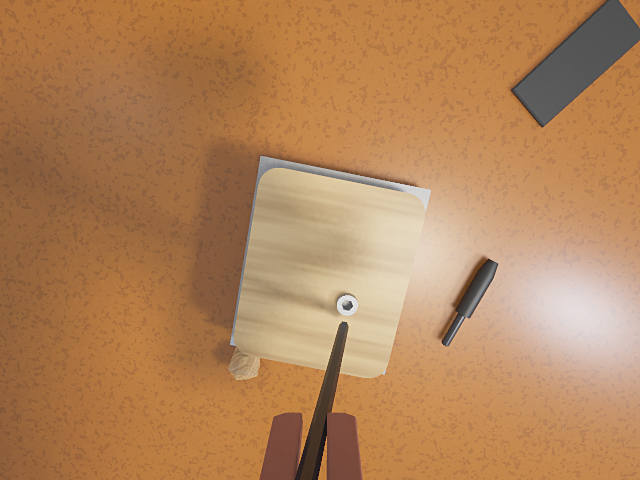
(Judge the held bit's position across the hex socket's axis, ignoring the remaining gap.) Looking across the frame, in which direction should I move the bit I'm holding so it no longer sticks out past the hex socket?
To the right.
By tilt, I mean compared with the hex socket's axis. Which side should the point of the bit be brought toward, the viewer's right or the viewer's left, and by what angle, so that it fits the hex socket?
The viewer's left, 7.2°
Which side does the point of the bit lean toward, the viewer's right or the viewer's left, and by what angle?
The viewer's right, 7.2°
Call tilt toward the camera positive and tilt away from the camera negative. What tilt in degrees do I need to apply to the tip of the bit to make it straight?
+4.5°
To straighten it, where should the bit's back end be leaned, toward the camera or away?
It should be leaned away from the camera.
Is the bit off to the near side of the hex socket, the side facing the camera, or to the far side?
far
